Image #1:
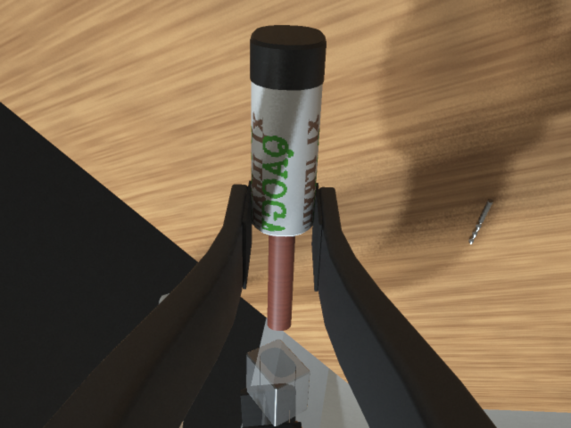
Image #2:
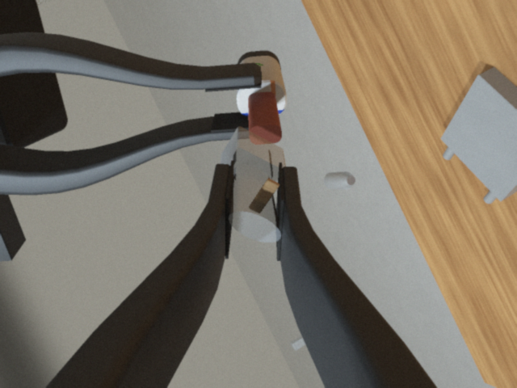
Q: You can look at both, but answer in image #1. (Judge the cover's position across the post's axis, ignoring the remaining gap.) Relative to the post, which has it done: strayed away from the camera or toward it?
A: toward
